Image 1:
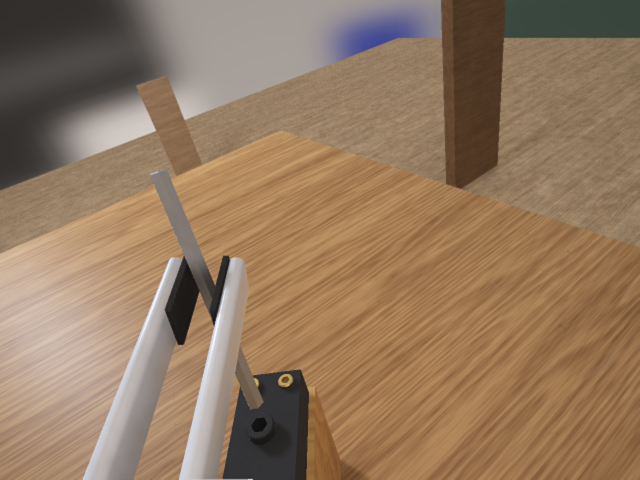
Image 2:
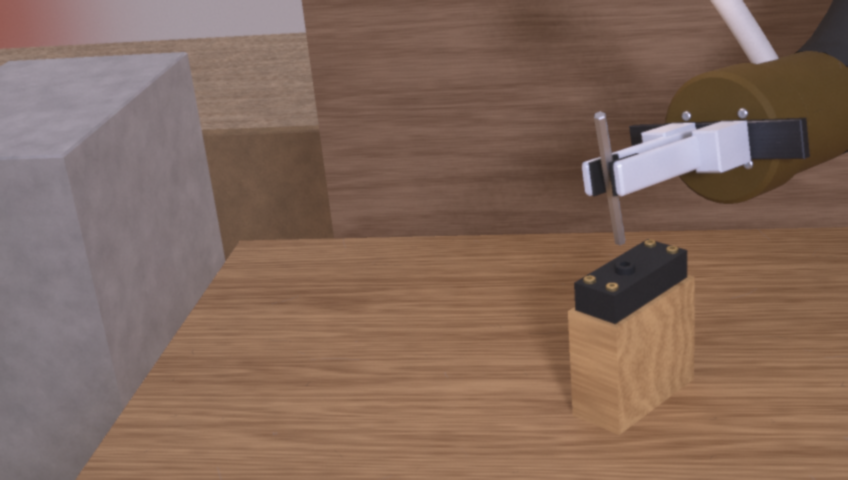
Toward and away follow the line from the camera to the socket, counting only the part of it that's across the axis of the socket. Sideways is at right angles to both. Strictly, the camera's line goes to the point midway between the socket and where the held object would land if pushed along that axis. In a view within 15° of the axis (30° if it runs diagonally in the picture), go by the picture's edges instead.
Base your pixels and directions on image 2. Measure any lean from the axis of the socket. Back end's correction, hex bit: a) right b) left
a
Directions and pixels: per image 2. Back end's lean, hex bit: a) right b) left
b
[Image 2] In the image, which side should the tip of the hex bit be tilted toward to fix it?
Left
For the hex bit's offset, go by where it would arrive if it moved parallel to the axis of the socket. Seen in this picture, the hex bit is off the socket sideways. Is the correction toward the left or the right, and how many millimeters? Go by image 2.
Toward the right, 2 mm
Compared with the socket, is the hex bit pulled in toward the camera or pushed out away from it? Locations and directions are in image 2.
Pushed out
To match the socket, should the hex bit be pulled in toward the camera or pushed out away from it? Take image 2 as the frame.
Pulled in
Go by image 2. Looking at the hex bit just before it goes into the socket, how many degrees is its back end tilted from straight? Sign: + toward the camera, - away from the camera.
+20°
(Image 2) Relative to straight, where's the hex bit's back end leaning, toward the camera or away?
It's leaning toward the camera.
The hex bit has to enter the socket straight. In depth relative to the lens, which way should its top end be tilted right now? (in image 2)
Away from the lens
